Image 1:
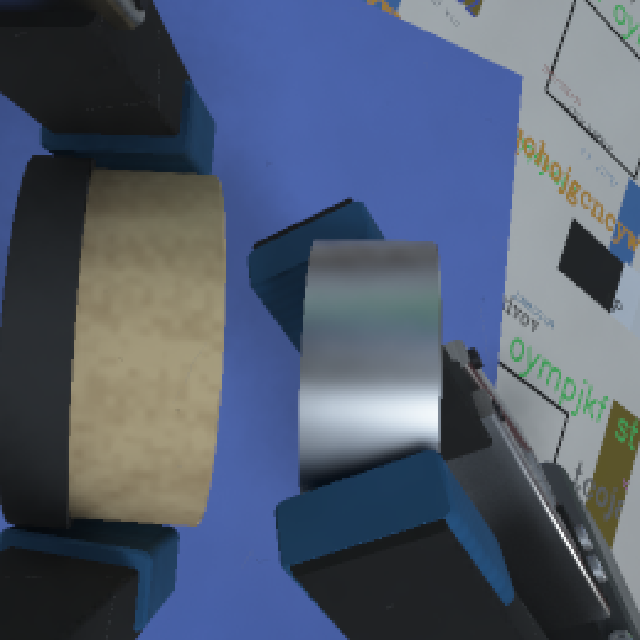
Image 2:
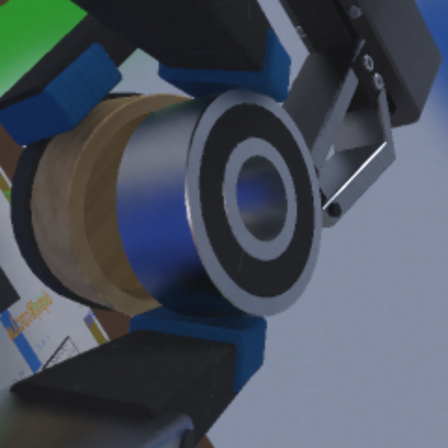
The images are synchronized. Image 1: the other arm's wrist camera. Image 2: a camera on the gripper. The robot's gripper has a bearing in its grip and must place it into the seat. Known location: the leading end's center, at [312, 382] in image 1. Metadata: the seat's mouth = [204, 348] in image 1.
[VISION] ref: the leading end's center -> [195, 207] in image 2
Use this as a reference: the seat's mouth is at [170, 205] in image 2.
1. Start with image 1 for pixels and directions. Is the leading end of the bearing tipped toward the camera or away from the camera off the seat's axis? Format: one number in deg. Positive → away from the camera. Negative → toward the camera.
16
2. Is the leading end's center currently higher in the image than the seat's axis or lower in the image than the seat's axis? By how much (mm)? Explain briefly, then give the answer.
Leading end at [312, 382], seat at [204, 348]
Gap along the axis ≈ 16.5 mm
Pushed straight in, it lands at [201, 374]
Its miss has a component of 26.8 px down in the image
Scale that way ≈ 6.76 px/mm
Offset = 26.8 / 6.76 = 4.0 mm
=> Lower, 4.0 mm
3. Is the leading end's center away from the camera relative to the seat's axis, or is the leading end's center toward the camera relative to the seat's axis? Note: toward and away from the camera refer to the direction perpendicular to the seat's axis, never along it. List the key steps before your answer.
Image 1: leading end at [312, 382], seat at [204, 348]
Image 2: leading end at [195, 207], seat at [170, 205]
Let g be the gap along the axis, d the offset away from image 1's camera, and s the offset downward in image 1
s ≈ 4.0 mm
In image 1 it looks 16.1 mm out along the axis: 1.0 g - 0.09 d = 16.1
In image 2 it looks -0.1 mm across the axis (down is positive): 0.74 d - 0.67 s = -0.1
Solving: g = 16.4 mm, d = 3.5 mm
=> Away
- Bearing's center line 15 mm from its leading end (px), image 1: [418, 388]
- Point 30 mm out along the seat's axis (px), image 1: [411, 361]
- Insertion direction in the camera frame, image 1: [-1.00, -0.06, 0.04]
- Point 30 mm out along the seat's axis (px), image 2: [259, 216]
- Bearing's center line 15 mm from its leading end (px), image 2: [255, 199]
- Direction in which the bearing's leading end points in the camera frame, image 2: [-0.77, 0.18, 0.61]
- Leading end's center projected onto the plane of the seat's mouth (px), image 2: [150, 202]
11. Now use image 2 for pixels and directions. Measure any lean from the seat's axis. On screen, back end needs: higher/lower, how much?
Lower, 11°
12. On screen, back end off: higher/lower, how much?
Higher, 11°
